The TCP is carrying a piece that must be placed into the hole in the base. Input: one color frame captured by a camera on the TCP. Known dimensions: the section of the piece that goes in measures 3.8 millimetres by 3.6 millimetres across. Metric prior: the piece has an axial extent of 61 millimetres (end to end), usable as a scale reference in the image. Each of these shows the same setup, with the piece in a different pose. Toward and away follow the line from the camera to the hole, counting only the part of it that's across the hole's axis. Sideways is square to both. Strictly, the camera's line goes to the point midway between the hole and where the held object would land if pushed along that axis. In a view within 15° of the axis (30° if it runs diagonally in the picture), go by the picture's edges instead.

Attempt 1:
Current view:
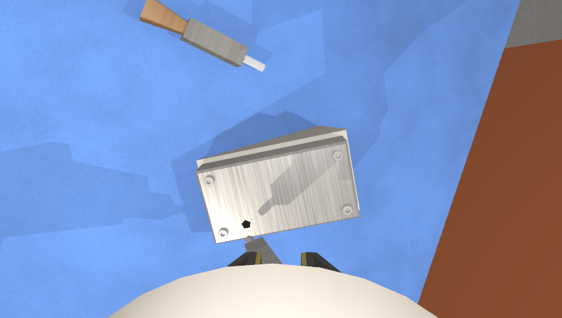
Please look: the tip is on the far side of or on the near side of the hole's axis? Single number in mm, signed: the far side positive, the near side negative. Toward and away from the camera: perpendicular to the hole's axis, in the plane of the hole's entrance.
1
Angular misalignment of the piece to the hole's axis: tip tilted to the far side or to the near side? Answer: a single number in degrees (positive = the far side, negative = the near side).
7
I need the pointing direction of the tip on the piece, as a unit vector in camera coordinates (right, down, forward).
[-0.34, -0.18, 0.92]

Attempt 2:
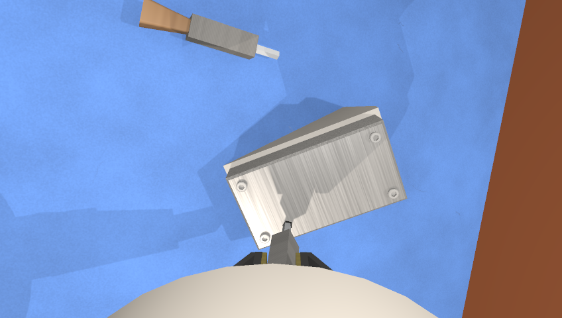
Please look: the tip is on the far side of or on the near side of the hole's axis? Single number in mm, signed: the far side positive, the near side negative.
0
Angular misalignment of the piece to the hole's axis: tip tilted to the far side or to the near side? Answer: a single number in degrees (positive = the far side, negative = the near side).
-5
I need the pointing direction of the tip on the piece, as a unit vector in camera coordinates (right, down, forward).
[0.07, -0.36, 0.93]

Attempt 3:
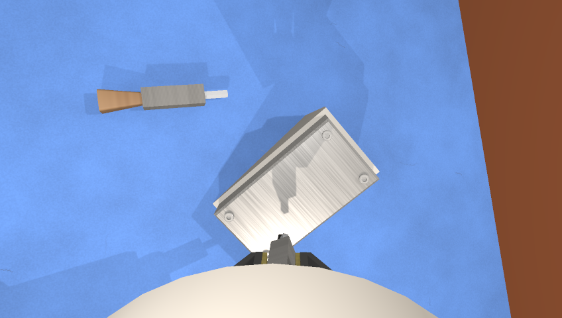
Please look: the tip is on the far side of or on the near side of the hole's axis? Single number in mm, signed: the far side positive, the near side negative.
-6
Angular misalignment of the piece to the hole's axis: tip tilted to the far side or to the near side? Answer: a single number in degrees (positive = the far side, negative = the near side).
2
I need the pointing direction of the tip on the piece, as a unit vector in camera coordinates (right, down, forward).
[0.05, -0.20, 0.98]

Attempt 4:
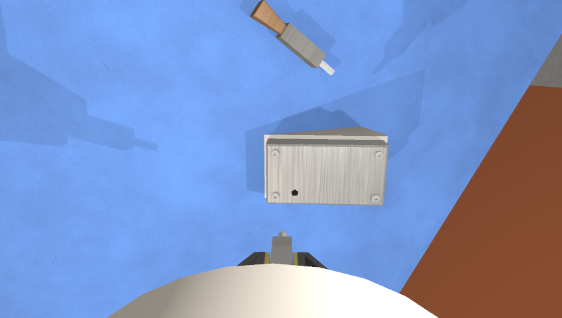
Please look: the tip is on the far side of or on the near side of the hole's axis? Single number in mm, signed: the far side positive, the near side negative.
-2
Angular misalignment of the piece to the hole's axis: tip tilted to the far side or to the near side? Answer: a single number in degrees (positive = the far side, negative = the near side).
3
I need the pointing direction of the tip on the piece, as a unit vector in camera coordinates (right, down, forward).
[0.02, -0.24, 0.97]

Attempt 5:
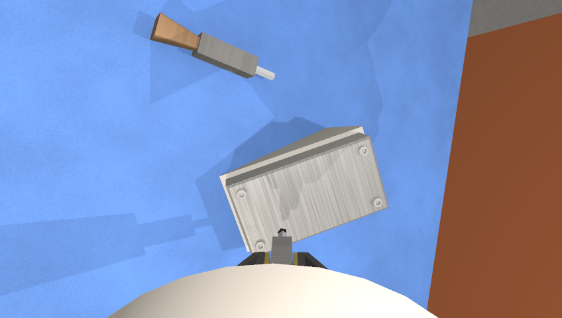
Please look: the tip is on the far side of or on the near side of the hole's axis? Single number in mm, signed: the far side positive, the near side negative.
-2
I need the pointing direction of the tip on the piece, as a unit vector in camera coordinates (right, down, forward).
[0.02, -0.24, 0.97]

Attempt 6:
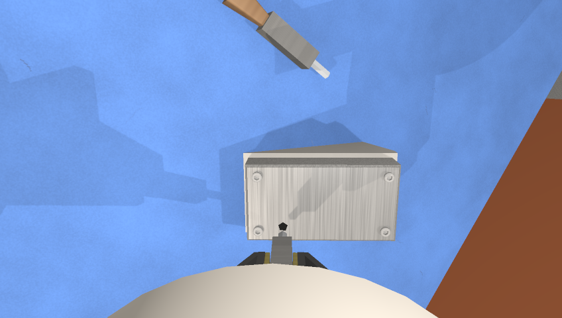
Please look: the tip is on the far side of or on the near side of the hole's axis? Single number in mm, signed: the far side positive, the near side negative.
0
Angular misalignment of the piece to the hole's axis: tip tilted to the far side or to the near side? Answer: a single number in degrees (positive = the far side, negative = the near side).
0
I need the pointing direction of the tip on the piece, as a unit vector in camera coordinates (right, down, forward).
[0.02, -0.24, 0.97]

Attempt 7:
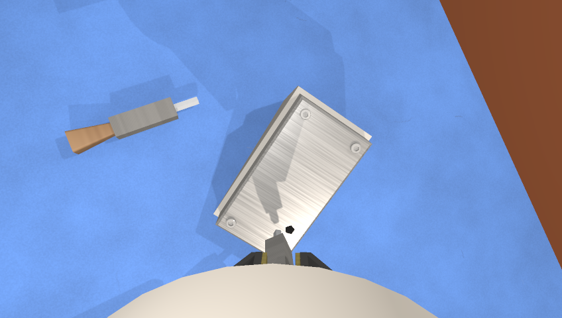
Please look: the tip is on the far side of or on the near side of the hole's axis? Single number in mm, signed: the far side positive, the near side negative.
-1
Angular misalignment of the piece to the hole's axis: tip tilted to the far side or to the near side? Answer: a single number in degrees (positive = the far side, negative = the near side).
0
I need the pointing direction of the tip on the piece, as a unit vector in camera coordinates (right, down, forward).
[-0.04, -0.26, 0.97]

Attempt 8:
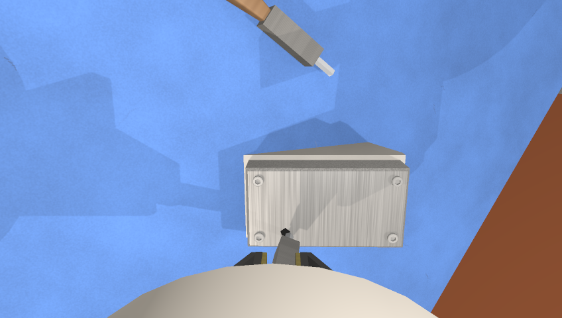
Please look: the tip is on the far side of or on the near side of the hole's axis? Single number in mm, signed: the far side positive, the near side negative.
1
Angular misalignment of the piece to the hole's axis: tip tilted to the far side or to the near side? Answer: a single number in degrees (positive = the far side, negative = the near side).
2
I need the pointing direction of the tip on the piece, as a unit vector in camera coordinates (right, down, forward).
[0.10, -0.22, 0.97]
